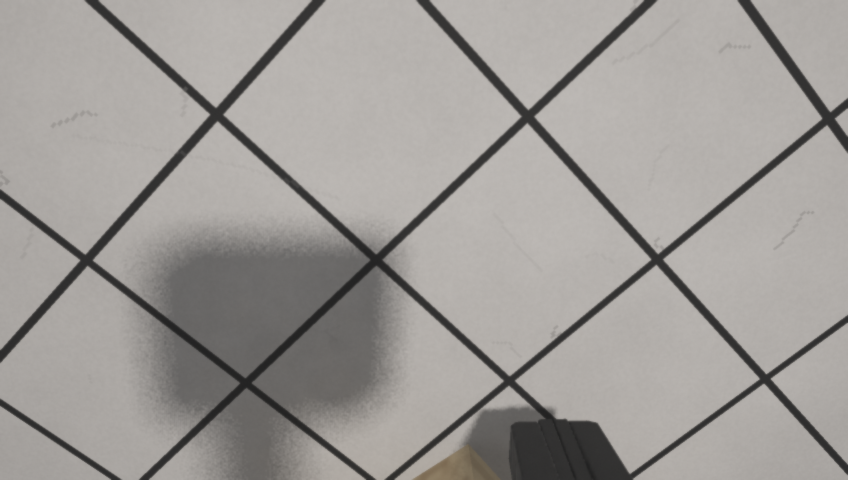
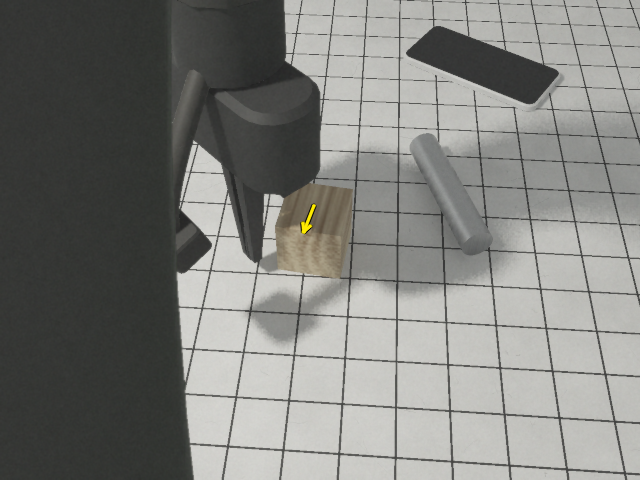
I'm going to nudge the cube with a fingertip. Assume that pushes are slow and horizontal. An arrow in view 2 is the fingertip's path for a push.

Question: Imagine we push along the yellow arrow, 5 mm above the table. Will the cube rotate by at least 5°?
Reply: Yes.
